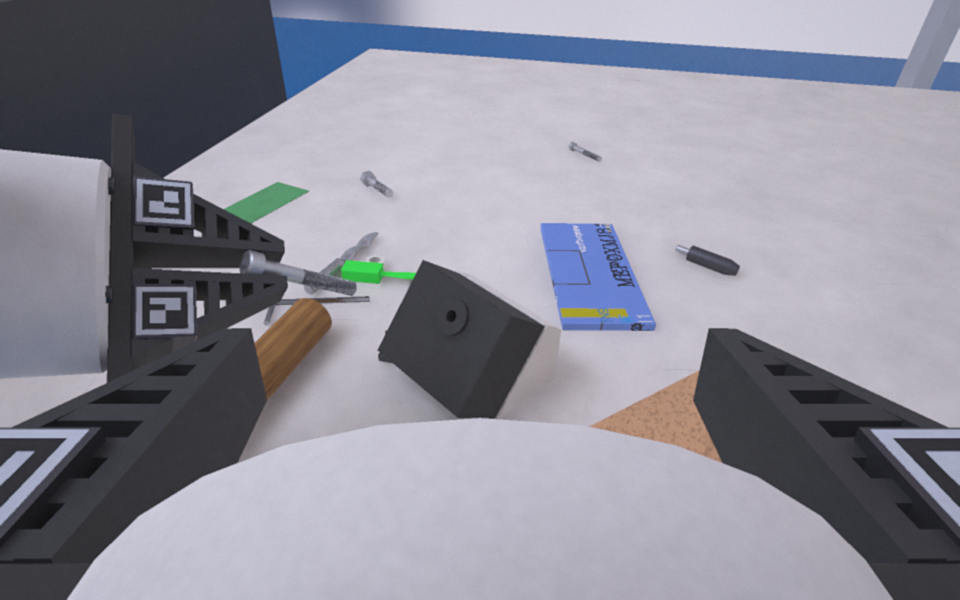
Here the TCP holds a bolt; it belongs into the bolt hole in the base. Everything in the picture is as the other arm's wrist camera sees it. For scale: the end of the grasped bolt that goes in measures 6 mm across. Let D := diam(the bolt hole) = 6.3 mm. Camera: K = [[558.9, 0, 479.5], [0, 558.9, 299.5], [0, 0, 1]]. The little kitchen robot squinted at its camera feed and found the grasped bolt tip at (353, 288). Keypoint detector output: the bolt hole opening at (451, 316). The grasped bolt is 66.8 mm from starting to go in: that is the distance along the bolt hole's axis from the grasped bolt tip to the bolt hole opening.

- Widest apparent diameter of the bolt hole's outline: 13 px
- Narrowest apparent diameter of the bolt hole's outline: 10 px
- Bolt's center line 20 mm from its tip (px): (308, 278)
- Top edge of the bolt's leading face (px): (354, 281)
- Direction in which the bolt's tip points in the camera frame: [0.67, 0.19, 0.72]
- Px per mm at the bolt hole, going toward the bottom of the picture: 2.0
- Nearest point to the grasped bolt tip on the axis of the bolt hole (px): (350, 290)
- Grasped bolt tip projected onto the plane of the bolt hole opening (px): (453, 315)
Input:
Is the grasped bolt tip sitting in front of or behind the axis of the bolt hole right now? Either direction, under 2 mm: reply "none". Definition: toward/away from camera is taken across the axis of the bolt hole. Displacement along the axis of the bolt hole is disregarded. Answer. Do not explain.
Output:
none
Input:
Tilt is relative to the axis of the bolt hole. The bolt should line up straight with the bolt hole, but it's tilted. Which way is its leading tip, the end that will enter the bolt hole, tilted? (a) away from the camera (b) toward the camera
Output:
b
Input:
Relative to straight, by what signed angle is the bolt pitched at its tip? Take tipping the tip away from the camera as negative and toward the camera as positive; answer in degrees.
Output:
+8°
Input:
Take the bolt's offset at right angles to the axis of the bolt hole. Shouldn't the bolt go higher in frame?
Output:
No
